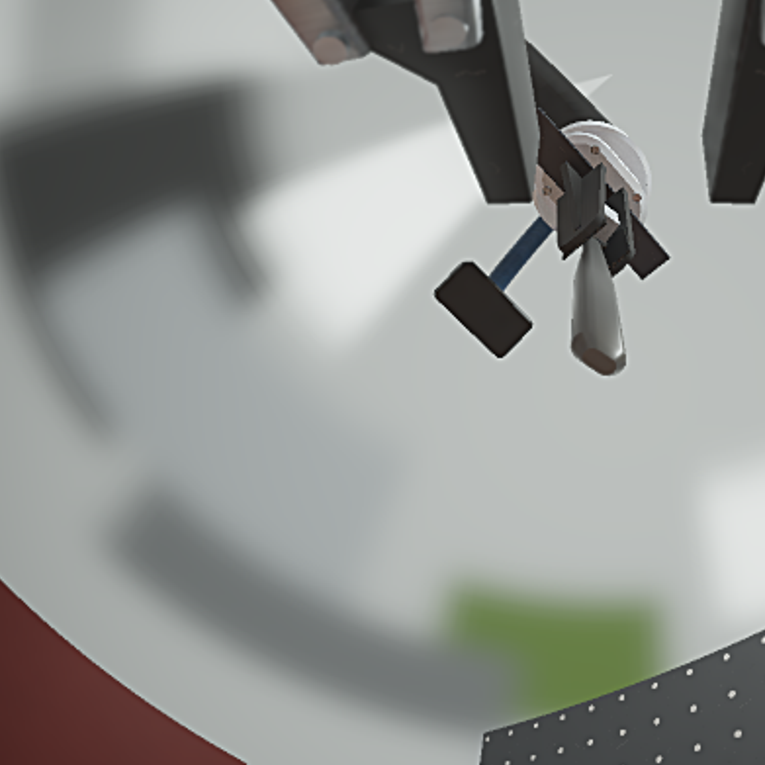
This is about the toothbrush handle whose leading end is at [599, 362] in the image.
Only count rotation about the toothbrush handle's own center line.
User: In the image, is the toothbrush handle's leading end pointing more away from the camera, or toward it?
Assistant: toward

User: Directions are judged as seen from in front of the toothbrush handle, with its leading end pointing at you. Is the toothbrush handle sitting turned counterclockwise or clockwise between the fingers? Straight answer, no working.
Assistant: counterclockwise
